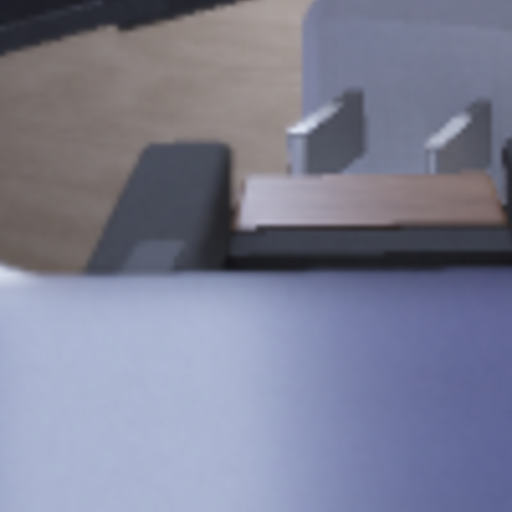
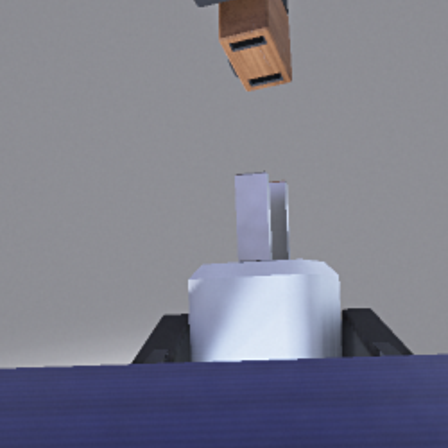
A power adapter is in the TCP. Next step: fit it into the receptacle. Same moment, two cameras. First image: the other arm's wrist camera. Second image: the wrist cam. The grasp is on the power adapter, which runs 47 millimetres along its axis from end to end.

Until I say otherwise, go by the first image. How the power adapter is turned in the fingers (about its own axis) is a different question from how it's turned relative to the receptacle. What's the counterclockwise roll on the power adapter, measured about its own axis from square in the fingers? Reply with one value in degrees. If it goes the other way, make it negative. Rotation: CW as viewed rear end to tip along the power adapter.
18
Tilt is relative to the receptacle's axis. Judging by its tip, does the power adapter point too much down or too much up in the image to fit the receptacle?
down
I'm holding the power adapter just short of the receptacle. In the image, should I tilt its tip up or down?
Up
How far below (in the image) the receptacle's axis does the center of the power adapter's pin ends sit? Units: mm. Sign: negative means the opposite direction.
0
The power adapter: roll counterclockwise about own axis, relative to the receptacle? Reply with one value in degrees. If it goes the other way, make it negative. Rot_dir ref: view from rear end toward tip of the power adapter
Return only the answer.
2
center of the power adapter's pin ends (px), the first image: (361,175)
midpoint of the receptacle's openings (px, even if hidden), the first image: (367,245)
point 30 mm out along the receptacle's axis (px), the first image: (362,171)
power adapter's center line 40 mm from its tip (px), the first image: (489,69)
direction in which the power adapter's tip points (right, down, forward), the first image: [-0.34, 0.20, -0.92]
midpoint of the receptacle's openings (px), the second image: (257,62)
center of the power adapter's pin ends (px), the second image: (261,177)
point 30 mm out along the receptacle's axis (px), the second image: (261,185)
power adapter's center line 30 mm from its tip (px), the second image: (268,329)
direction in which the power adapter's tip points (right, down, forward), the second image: [-0.04, -1.00, 0.06]
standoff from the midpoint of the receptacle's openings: 28 mm
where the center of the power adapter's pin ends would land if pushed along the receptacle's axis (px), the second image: (257,62)
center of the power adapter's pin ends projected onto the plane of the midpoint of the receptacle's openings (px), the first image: (367,246)
